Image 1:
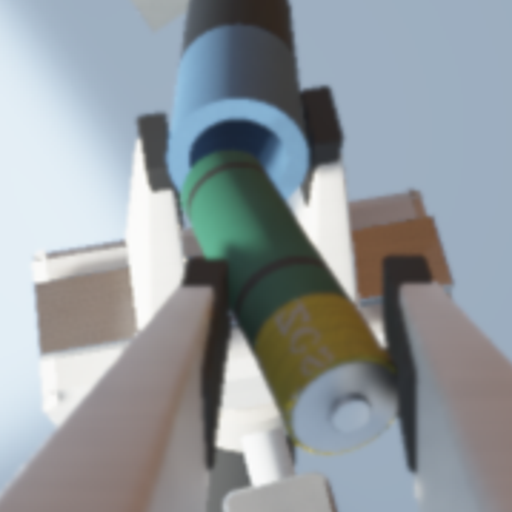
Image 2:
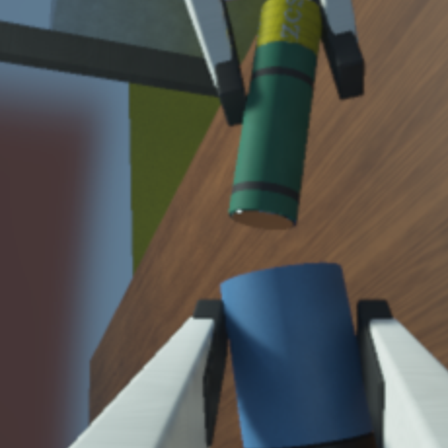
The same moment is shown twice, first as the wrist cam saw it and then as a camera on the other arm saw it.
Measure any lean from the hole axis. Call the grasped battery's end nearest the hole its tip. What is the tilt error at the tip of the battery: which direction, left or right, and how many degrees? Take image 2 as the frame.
Left, 17°

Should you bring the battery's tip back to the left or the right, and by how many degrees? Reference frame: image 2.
The right, 17°

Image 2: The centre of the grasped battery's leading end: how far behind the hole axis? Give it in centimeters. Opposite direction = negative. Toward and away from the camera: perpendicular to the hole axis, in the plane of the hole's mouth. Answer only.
+0.28
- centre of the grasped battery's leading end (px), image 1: [224, 189]
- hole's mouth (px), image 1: [237, 160]
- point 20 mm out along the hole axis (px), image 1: [236, 231]
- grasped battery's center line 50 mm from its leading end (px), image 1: [347, 408]
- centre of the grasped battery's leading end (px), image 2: [262, 221]
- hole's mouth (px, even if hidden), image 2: [280, 277]
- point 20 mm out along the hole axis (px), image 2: [264, 181]
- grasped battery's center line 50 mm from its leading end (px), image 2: [292, 13]
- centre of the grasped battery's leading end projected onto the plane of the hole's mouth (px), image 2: [272, 280]
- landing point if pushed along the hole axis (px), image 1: [225, 147]
